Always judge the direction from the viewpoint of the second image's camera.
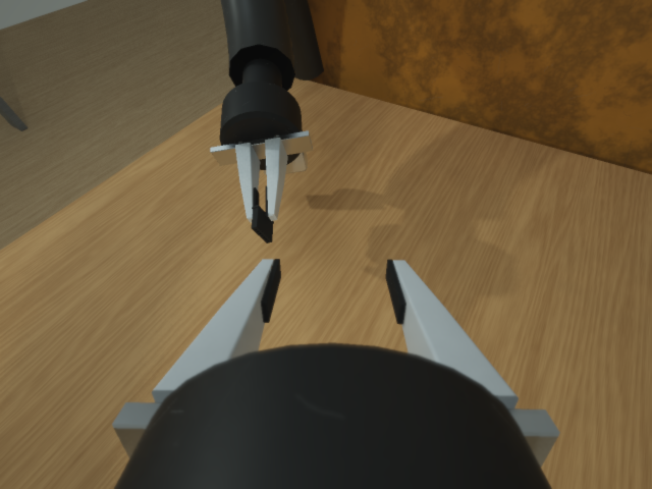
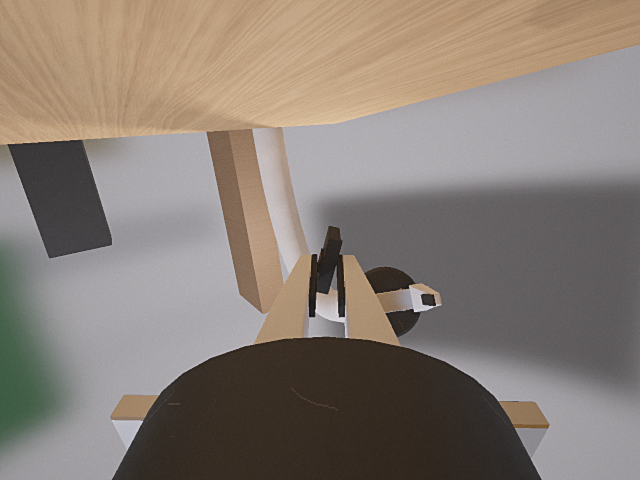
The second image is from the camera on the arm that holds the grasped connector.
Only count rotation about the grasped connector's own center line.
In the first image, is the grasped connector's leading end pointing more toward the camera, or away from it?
toward
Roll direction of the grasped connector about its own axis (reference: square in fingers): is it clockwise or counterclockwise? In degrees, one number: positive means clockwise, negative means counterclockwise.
13.4
